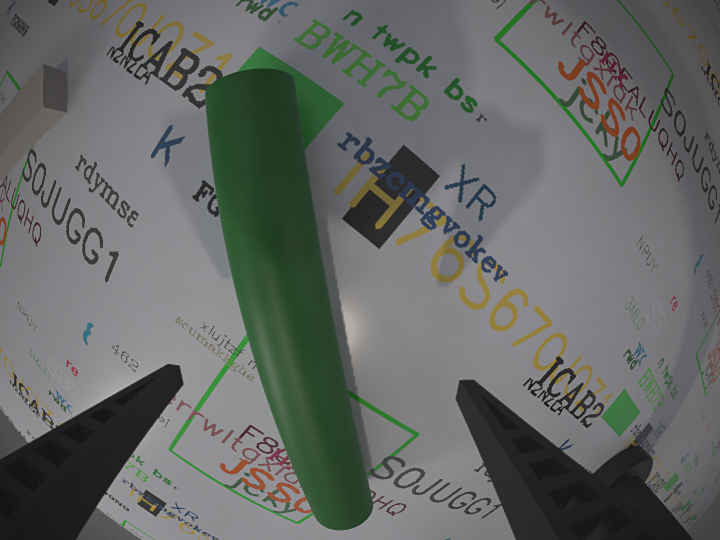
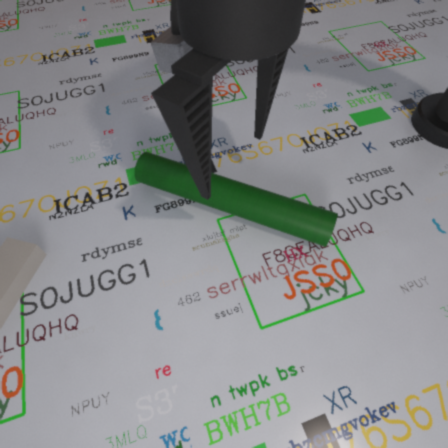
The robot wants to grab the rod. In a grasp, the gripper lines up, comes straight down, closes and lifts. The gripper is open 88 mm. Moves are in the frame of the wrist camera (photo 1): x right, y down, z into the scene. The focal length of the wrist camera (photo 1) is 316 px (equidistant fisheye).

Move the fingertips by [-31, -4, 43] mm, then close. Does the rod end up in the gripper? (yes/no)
yes

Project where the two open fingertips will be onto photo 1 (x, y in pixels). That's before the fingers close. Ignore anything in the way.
[173, 332] and [357, 346]

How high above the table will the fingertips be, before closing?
9 mm
